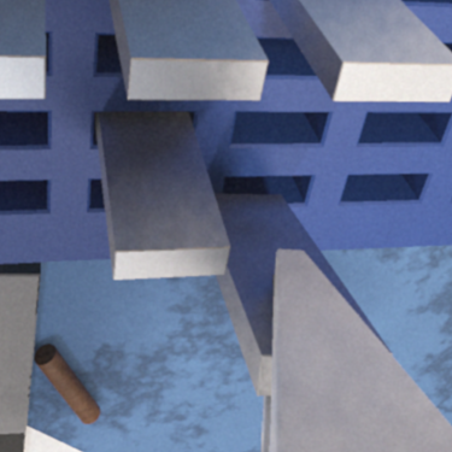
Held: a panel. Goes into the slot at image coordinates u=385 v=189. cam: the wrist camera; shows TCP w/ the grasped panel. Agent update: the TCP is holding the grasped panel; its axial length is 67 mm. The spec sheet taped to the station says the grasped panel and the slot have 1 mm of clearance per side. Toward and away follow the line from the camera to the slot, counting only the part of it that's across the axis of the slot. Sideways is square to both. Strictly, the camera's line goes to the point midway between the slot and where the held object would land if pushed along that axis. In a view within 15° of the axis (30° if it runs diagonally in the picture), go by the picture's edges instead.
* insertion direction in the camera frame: [-0.18, -0.56, 0.81]
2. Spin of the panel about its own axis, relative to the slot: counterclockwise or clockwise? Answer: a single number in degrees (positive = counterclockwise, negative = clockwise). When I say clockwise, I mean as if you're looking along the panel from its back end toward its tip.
0
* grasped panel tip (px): (239, 207)
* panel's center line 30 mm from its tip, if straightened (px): (273, 305)
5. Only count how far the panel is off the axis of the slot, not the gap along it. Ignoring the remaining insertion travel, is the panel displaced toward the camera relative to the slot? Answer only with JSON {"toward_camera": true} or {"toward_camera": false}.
{"toward_camera": true}
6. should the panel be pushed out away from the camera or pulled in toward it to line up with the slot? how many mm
pushed out away from the camera, 18.4 mm
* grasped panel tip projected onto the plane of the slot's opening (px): (236, 199)
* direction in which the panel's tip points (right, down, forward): [-0.13, -0.25, 0.96]
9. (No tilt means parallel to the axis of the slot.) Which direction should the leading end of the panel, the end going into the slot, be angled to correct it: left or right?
right
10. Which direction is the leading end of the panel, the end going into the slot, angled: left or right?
left
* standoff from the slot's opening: 2.9 mm
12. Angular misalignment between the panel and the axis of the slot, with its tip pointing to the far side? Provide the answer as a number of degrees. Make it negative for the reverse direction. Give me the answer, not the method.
19
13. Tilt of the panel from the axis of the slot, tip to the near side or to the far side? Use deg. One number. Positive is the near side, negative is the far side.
-19
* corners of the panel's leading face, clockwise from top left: (198, 192), (281, 194), (278, 221), (196, 219)
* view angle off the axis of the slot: 47 deg
